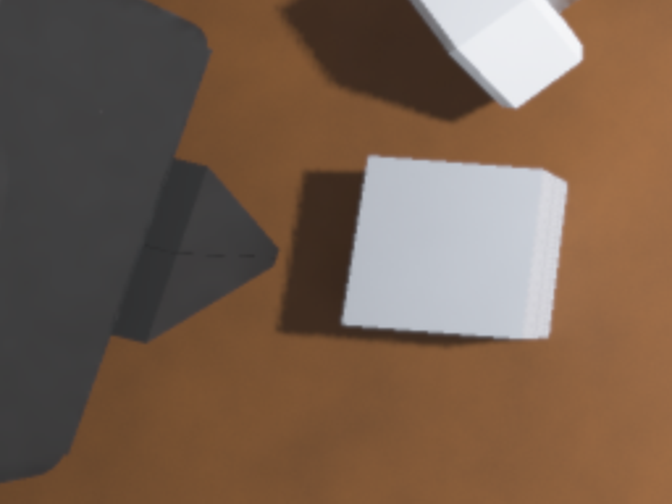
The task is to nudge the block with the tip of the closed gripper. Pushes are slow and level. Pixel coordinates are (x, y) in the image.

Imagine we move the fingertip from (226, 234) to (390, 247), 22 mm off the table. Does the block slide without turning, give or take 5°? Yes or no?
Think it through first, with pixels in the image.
In the image, it goes mostly right.
The center of mass is at (461, 249). Projected to the push's height, it's at (452, 247).
The push's line passes through the center of mass.
Pushing right, through the center of mass, slides it with almost no turn.
Answer: Yes
